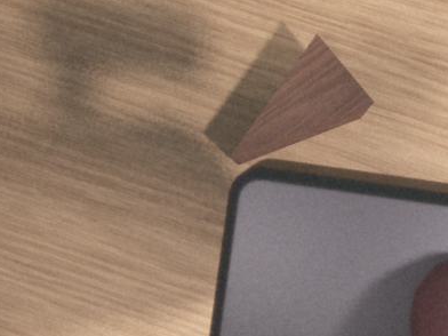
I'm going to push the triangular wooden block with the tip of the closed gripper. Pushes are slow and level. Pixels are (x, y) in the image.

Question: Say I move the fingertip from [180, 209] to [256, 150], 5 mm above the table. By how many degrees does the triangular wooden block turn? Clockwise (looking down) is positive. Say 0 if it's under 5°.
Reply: 0

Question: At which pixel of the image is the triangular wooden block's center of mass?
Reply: [305, 106]

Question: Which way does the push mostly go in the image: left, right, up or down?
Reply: right
